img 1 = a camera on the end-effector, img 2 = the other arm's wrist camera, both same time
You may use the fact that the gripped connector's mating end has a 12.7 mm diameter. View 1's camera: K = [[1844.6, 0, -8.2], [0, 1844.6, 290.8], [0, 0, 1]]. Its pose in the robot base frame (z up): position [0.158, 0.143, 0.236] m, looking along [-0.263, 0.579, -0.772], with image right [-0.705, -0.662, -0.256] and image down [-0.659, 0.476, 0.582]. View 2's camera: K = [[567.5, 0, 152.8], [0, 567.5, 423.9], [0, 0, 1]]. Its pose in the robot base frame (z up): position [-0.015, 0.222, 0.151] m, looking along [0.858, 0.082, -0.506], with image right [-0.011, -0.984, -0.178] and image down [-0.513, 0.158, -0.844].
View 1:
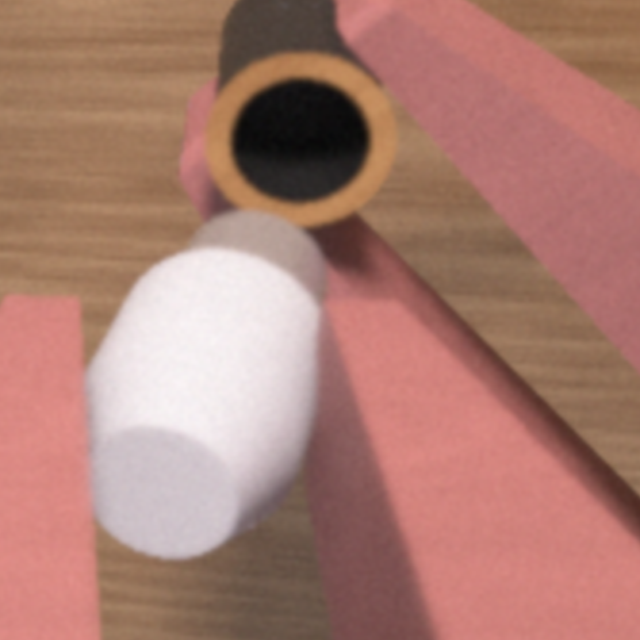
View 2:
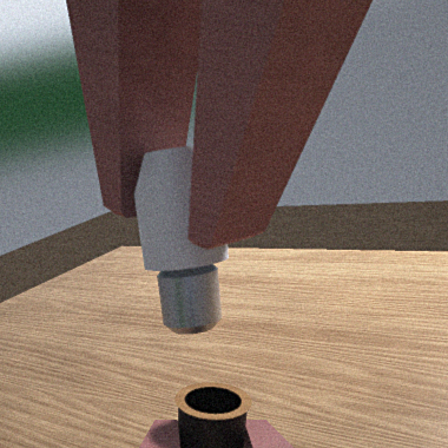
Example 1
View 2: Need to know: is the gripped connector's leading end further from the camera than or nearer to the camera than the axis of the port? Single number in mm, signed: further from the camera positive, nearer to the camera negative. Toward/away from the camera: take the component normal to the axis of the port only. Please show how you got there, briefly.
View 2: tip at (193, 328), port at (213, 400)
View 1: tip at (259, 267), port at (299, 141)
Let g be the gap along the axis, d the offset away from view 2's camera, and s the offset to the right in view 2
s ≈ -5.2 mm
In view 2 it looks 15.1 mm out along the axis: 0.88 g + 0.48 d + 0.01 s = 15.1
In view 1 it looks 10.8 mm out along the axis: 0.42 g - 0.76 d - 0.49 s = 10.8
Solving: g = 17.8 mm, d = -1.0 mm
Final answer: -1.0

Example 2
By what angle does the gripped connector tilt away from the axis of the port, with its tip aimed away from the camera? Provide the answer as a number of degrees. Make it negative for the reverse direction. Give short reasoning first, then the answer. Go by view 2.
If it were straight, the gripped connector would be seen about 68° from end-on
It's seen about 76° from end-on
Its back end leans 76 - 68 = 8° further from the camera, so its tip points nearer to the camera
Final answer: -8

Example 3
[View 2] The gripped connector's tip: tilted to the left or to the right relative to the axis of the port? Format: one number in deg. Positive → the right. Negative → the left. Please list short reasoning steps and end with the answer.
Tip at (193, 328)
30 mm back along its center line: (177, 179)
If it were straight, that would be at (199, 179)
The difference has a component of 23.0 px to the left
At about 5.2 px/mm, that's 23.0 / 5.2 = 4.4 mm
Its back end leans asin(4.4 / 30) = 8° that way, so its tip points to the right
Final answer: 8
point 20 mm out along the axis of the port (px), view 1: (303, 241)
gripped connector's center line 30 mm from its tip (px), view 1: (177, 452)
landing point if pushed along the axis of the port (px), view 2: (190, 400)
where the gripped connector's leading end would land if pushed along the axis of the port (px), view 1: (260, 177)

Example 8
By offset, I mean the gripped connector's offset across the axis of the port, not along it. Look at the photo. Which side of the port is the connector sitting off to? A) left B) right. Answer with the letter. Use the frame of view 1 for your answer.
A

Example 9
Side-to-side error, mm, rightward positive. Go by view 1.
-3.8 mm
